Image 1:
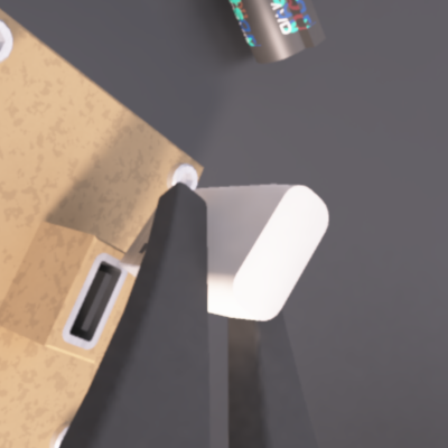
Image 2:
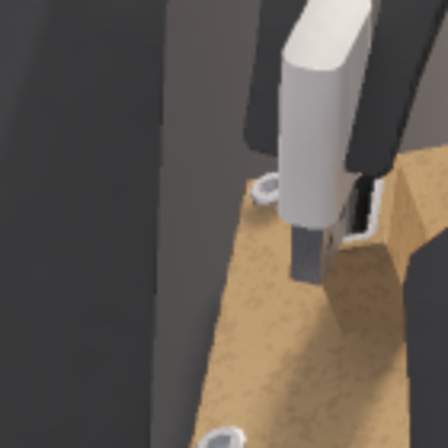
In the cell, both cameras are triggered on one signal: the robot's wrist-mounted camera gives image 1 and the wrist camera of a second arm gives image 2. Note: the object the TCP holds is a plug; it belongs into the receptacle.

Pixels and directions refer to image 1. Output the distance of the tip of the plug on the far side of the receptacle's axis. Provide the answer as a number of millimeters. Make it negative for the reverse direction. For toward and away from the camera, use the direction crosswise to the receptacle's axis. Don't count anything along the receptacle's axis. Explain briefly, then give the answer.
Image 1: tip at (148, 241), receptacle at (96, 301)
Image 2: tip at (319, 255), receptacle at (354, 206)
Let g be the gap along the axis, d the offset away from image 1's camera, and s the offset downward in image 1
s ≈ -11.6 mm
In image 1 it looks 4.2 mm out along the axis: 0.66 g + 0.75 d + 0.06 s = 4.2
In image 2 it looks -6.8 mm across the axis (right is positive): -0.98 d + 0.21 s = -6.8
Solving: g = 2.4 mm, d = 4.5 mm
=> 4.5

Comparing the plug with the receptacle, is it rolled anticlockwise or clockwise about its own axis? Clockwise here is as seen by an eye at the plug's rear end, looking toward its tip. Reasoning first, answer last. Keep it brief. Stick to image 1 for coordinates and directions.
Across its tip, its midline runs from (128, 271) to (168, 211)
Matched to the receptacle, that would run from (133, 275) to (162, 208)
So it's rolled about 11° clockwise
=> Clockwise

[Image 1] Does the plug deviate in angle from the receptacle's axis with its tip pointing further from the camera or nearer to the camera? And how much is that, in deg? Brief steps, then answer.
If it were straight, the plug would be seen about 44° from end-on
It's seen about 25° from end-on
Its rear end leans 44 - 25 = 19° nearer to the camera, so its tip points further from the camera
=> Further, 19°
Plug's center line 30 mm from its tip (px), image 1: (247, 249)
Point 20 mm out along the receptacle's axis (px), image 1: (185, 333)
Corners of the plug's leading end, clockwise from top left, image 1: (158, 203), (177, 219), (138, 279), (117, 264)
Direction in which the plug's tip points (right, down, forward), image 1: [-0.57, -0.02, 0.82]
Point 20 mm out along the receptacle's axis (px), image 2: (309, 93)
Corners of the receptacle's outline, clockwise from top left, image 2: (342, 179), (376, 173), (367, 232), (332, 238)
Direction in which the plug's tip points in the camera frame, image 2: [-0.07, 0.77, 0.63]
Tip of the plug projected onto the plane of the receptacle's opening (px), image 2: (324, 268)
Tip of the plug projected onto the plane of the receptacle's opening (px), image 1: (139, 238)
